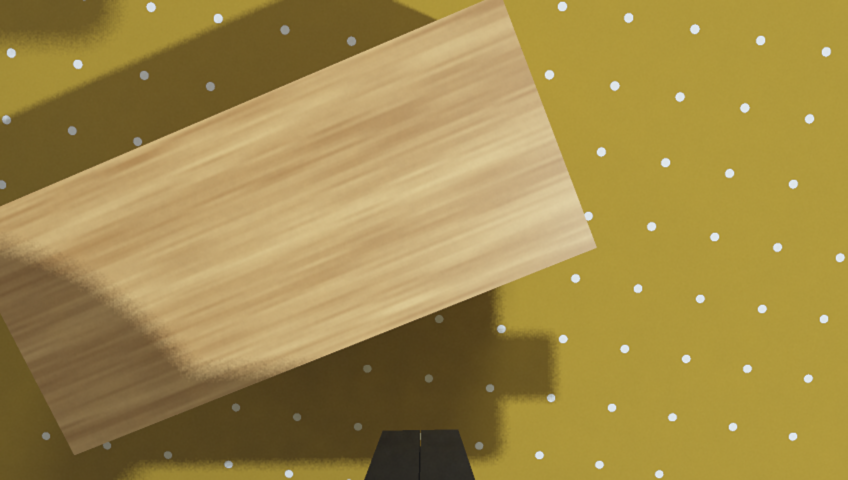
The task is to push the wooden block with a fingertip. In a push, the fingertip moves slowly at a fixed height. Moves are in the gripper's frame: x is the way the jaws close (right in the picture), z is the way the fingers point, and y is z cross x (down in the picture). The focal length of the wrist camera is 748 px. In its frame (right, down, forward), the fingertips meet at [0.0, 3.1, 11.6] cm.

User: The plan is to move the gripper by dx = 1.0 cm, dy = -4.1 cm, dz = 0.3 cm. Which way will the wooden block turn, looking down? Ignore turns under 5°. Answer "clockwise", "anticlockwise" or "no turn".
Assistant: anticlockwise

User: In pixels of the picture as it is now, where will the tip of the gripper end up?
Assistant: [485, 179]

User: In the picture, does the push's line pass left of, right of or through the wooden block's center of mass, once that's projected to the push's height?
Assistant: Right of it

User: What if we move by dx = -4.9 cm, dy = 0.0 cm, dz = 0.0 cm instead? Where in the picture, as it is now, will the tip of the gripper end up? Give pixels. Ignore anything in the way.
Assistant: [104, 446]

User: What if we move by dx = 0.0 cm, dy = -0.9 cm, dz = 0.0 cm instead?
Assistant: [419, 386]

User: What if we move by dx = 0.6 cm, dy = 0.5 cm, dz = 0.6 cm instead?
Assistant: [457, 452]
